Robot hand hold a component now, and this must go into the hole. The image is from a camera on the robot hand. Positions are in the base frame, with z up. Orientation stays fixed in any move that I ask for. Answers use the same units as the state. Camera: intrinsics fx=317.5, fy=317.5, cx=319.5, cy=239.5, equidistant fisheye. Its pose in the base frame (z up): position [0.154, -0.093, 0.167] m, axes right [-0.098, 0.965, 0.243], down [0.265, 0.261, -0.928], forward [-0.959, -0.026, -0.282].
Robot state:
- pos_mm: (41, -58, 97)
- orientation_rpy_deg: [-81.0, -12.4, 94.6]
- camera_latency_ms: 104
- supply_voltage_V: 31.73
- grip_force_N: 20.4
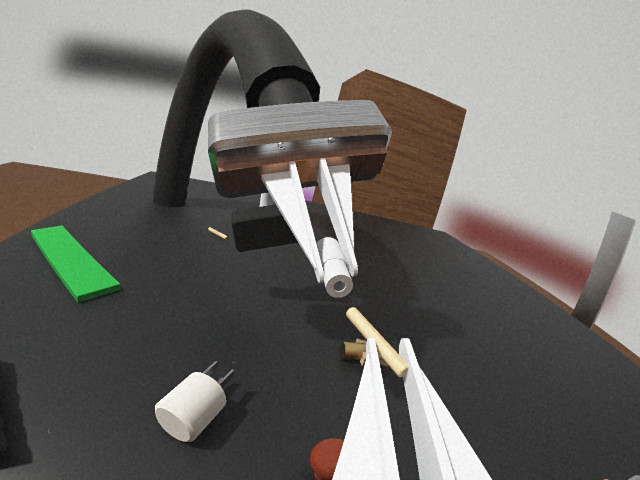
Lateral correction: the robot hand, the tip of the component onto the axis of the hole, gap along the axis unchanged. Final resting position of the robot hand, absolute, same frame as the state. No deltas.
(41, -59, 96)
